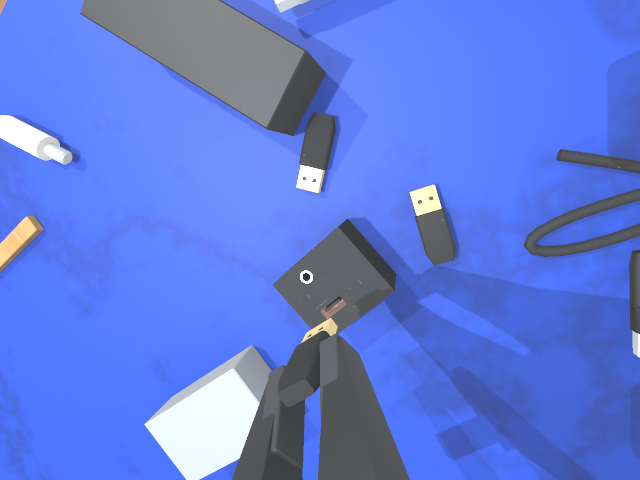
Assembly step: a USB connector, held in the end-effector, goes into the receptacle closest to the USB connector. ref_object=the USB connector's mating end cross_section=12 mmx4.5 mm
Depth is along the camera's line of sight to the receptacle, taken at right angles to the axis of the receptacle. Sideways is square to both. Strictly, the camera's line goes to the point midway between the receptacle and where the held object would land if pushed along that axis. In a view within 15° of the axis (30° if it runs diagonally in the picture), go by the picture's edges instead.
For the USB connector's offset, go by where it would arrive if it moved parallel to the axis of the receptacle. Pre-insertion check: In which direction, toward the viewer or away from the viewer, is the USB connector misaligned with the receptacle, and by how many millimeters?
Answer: Toward the viewer, 6.5 mm
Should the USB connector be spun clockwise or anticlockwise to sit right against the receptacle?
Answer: anticlockwise
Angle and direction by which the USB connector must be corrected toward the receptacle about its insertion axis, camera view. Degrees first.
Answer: 5.9° counterclockwise
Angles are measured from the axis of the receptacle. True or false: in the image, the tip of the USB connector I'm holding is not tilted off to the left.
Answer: False
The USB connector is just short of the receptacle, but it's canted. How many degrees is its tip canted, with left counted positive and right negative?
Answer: +2.2°
